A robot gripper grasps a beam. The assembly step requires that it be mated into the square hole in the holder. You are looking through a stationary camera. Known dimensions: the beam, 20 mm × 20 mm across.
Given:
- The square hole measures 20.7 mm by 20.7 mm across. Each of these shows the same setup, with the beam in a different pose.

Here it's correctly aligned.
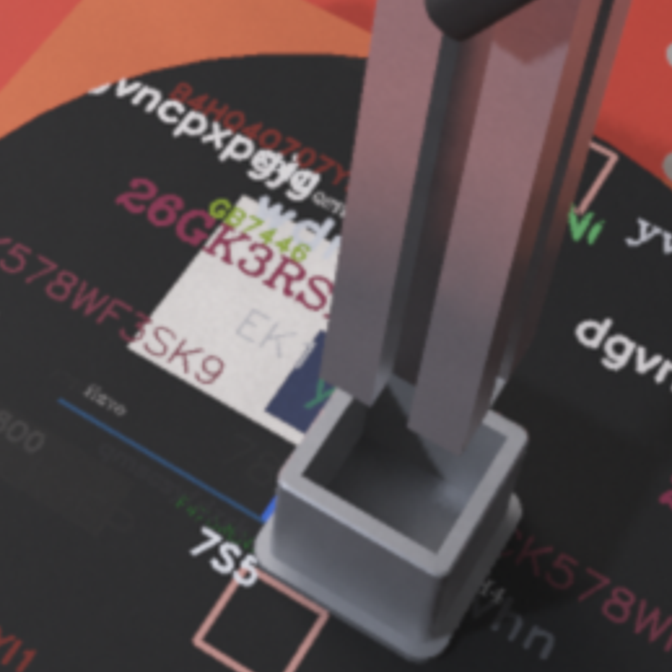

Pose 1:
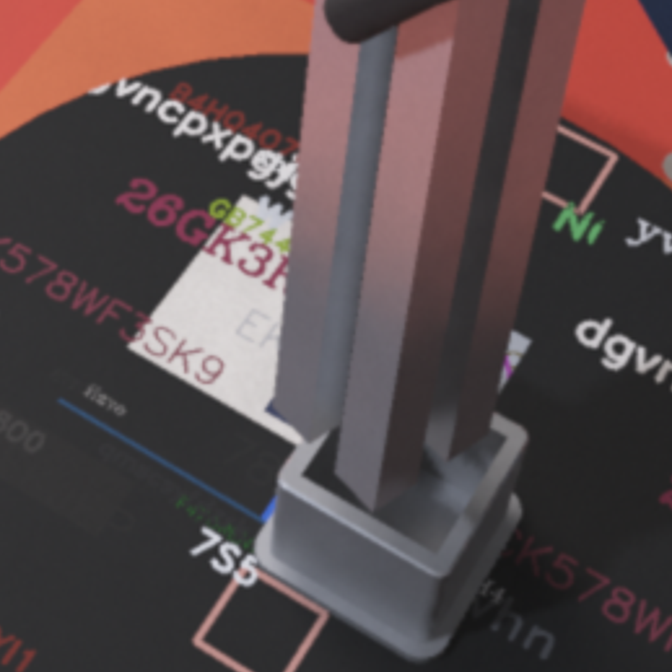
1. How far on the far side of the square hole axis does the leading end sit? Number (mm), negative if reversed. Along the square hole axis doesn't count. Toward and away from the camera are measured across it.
-3
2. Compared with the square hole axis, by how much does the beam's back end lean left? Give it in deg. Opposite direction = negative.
1.3
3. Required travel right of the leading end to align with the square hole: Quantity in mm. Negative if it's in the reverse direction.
4
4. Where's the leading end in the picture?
(380, 420)
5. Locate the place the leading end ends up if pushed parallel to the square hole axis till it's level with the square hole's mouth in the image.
(370, 467)
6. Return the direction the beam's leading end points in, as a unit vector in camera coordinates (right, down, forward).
[-0.03, 0.73, 0.68]

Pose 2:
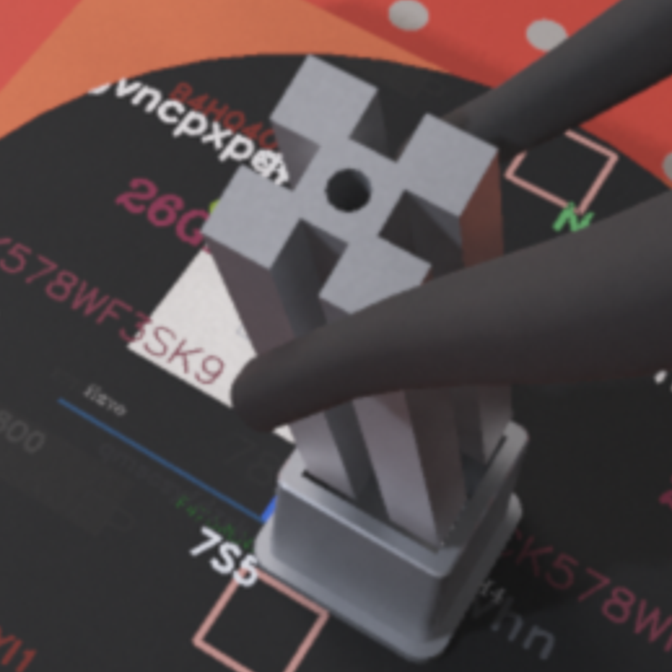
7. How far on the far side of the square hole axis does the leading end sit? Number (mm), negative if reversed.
0
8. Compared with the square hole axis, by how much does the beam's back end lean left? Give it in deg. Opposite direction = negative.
5.9
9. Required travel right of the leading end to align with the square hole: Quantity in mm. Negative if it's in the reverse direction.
0
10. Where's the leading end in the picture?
(410, 444)
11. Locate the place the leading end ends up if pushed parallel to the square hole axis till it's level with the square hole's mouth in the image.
(407, 457)
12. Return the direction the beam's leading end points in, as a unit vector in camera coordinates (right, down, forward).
[0.16, 0.42, 0.89]

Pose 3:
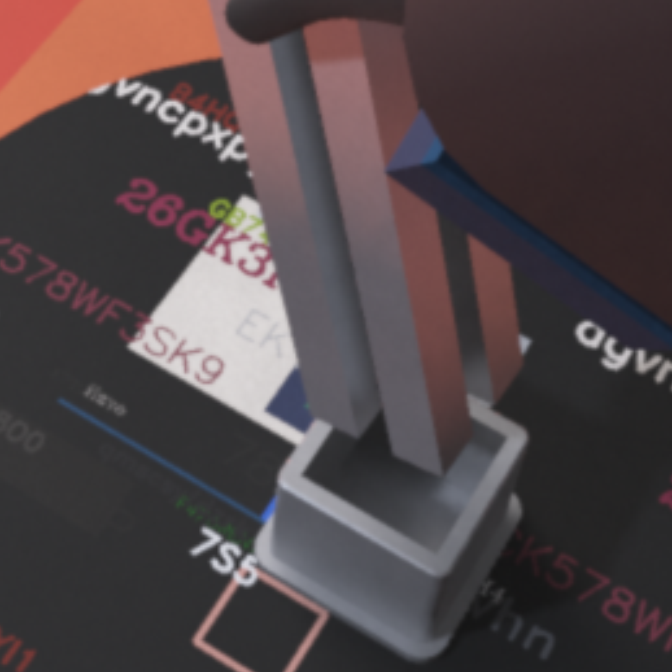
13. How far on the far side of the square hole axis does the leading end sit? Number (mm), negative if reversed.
0
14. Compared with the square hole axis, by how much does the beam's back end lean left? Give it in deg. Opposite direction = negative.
14.3
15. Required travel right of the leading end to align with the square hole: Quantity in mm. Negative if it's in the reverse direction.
0
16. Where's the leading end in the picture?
(417, 390)
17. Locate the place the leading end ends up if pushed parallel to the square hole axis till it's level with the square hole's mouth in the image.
(402, 454)
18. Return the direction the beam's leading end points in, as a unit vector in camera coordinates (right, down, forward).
[0.19, 0.74, 0.64]

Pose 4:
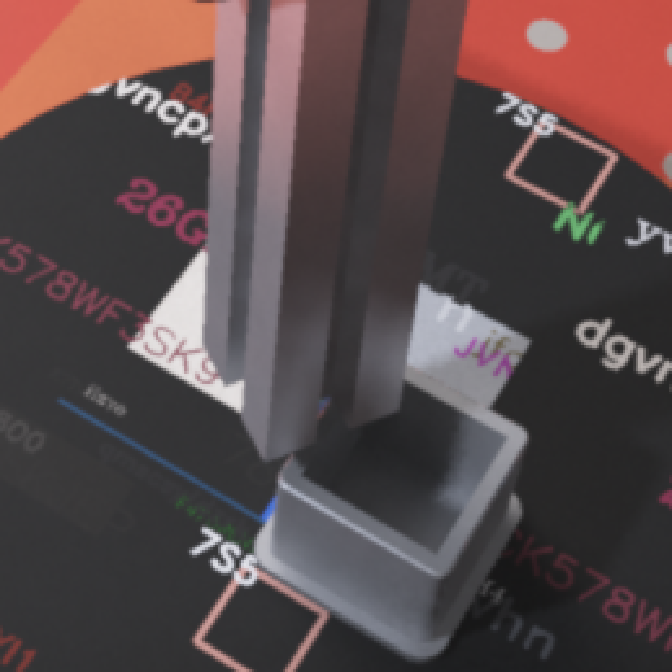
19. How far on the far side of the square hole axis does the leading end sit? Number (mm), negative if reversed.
6
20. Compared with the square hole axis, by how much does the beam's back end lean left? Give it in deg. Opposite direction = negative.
1.1
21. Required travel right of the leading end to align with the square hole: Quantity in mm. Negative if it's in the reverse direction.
16
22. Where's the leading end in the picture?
(299, 377)
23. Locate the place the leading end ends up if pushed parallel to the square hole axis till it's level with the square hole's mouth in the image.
(296, 394)
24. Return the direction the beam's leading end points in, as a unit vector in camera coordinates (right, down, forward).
[-0.01, 0.68, 0.73]
